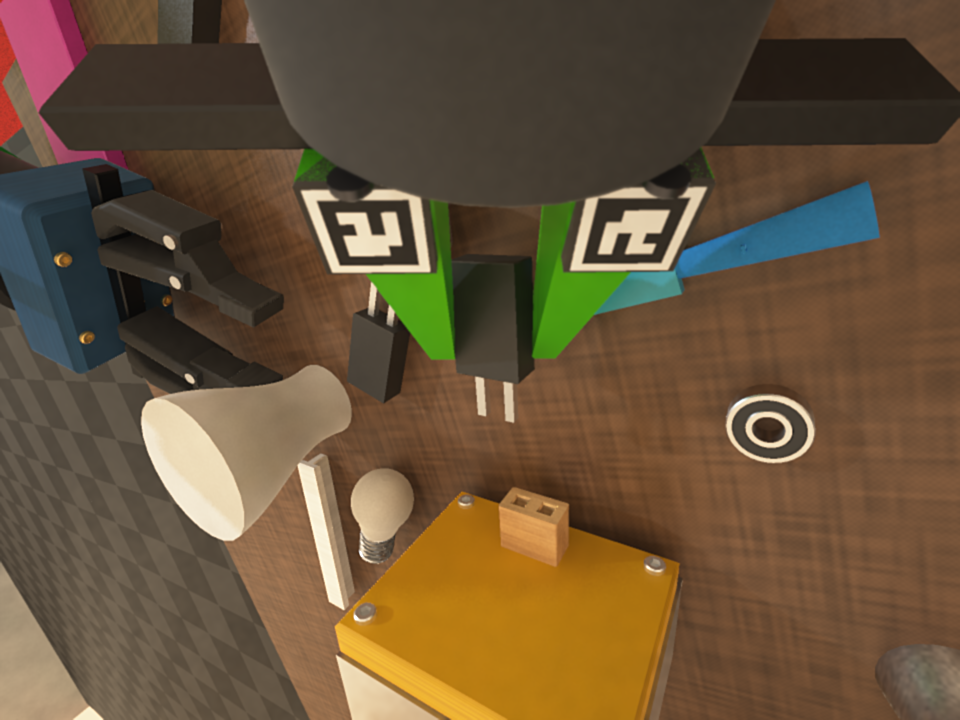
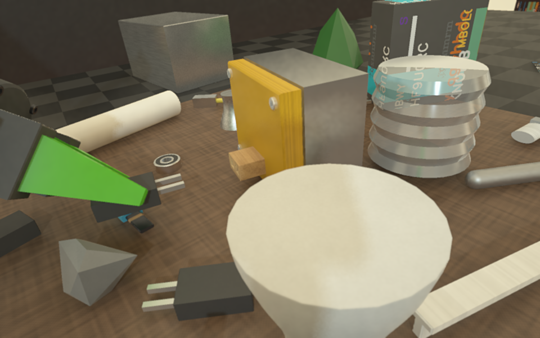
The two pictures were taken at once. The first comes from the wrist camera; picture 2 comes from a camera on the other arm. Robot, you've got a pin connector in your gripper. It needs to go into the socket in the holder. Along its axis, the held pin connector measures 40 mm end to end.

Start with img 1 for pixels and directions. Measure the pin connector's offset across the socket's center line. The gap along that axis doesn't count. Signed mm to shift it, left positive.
-8.6 mm

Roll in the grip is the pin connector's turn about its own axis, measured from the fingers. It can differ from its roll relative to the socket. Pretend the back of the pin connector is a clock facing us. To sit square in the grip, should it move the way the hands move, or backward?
It should move backward, 31°.

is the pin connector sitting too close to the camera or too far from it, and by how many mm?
too close to the camera, 0.7 mm

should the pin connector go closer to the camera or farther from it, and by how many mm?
farther from the camera, 0.7 mm
